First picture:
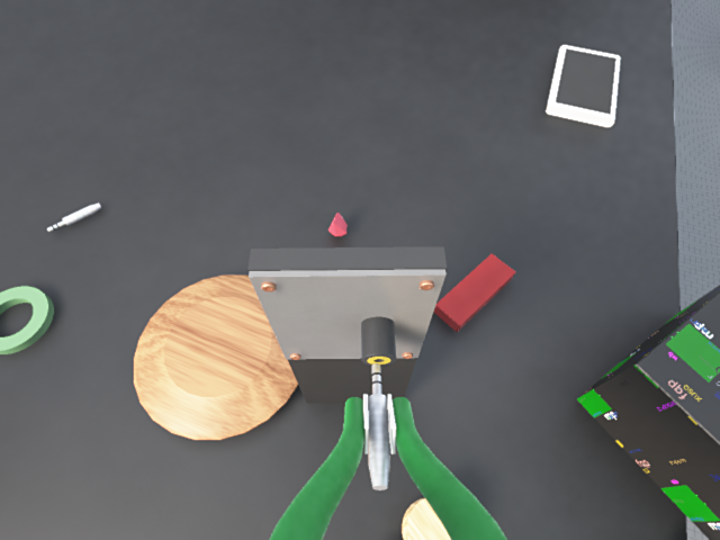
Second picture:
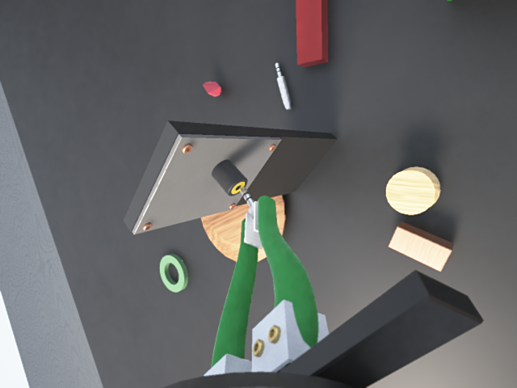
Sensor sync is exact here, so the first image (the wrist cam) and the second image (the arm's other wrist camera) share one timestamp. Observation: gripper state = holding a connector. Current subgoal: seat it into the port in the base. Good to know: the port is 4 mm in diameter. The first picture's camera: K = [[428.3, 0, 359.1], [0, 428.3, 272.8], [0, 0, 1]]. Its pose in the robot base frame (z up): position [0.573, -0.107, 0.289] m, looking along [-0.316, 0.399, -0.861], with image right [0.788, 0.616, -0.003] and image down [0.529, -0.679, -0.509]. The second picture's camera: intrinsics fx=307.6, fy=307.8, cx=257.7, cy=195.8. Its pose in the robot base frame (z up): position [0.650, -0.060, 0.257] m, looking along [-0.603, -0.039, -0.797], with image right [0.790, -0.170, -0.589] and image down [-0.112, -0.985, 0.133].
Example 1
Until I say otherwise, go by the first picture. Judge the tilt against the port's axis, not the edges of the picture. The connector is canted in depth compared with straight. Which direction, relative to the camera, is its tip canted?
Away from the camera
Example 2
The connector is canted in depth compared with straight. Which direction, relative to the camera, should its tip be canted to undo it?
Toward the camera
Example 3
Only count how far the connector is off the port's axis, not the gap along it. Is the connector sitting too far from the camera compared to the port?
Yes
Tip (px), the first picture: (376, 364)
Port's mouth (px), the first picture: (378, 360)
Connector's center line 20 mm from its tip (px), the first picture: (377, 414)
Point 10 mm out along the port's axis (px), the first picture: (379, 387)
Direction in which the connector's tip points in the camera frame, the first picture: [0.00, -0.72, 0.69]
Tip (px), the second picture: (242, 188)
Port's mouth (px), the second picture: (238, 187)
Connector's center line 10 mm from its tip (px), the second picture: (250, 202)
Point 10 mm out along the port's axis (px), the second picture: (249, 201)
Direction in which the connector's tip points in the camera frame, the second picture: [-0.47, -0.72, 0.51]
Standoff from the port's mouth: 0.4 mm
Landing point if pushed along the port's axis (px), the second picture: (241, 188)
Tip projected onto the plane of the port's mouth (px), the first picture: (376, 363)
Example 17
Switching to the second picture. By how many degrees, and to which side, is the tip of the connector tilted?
7.6° to the right
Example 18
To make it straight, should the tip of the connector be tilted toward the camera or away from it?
The tip should be tilted 10.7° toward the camera.
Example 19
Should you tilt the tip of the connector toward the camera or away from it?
toward
